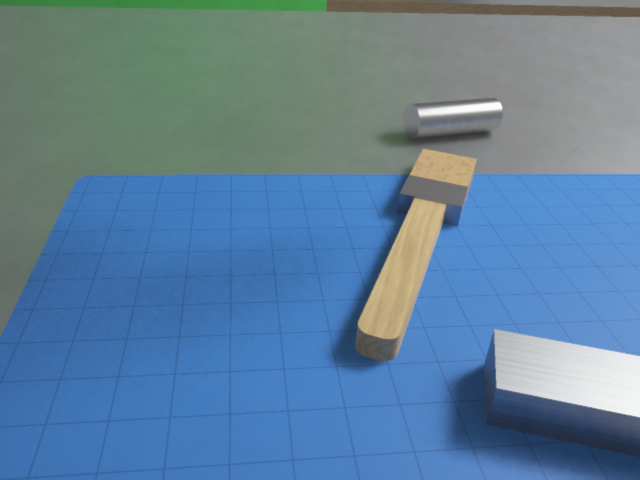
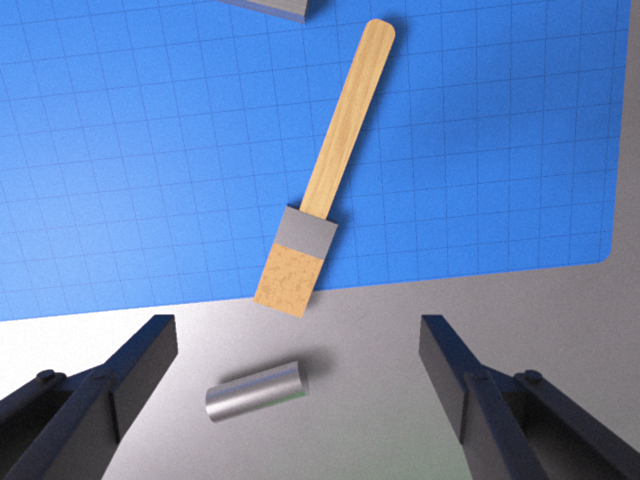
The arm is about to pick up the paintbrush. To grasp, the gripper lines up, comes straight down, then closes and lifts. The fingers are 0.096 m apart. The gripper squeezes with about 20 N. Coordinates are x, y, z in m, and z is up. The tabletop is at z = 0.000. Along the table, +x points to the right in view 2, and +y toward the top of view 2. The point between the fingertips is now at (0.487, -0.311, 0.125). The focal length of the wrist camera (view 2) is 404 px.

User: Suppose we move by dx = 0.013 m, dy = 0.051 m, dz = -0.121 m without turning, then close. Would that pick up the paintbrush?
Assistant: Yes.

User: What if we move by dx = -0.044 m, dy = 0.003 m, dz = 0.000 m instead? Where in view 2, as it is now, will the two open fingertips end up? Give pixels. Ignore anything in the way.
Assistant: (64, 326) and (308, 327)

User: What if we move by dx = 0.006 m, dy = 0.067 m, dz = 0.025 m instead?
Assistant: (149, 167) and (475, 168)

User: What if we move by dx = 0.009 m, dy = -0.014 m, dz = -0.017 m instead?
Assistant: (213, 343) and (429, 344)

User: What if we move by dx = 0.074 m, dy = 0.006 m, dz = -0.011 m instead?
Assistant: (361, 309) and (590, 309)

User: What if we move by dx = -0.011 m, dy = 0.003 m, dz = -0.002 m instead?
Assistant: (150, 323) and (391, 324)

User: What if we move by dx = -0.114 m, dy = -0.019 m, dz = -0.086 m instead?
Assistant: (42, 294) and (198, 295)

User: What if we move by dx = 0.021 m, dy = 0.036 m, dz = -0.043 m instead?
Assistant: (244, 223) and (446, 223)

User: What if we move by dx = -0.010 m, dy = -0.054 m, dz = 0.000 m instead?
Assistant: (165, 448) and (389, 449)
